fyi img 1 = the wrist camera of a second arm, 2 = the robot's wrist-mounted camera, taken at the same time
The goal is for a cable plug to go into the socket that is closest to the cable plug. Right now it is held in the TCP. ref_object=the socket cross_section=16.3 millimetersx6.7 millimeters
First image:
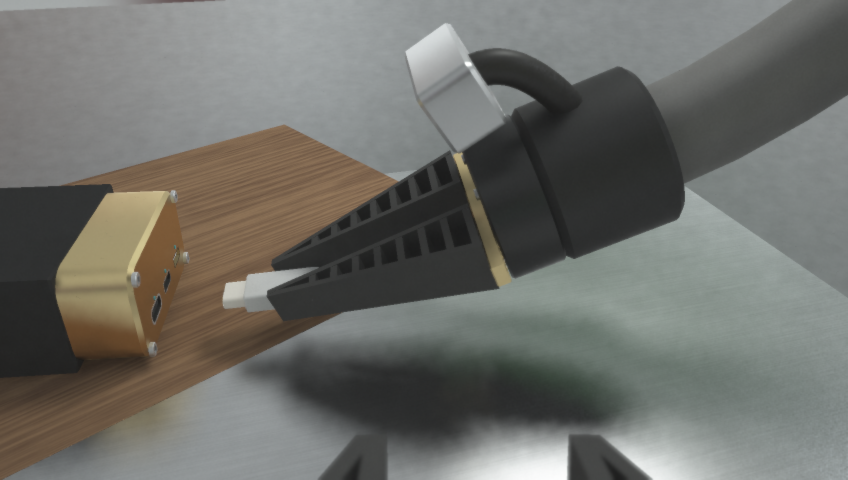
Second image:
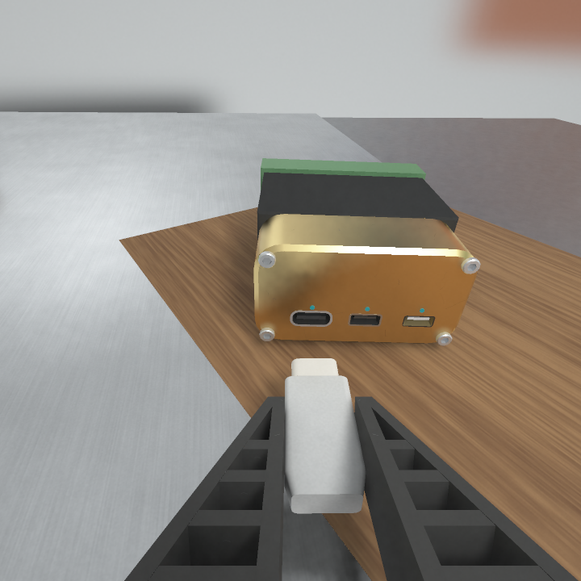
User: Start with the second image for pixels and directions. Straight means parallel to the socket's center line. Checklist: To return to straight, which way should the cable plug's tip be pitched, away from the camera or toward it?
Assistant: The tip should be pitched 4° toward the camera.
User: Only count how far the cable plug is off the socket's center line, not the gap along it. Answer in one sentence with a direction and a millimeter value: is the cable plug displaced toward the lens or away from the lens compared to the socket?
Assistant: It is displaced 6.1 mm toward the lens.
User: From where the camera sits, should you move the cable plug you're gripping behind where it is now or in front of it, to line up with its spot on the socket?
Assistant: Behind
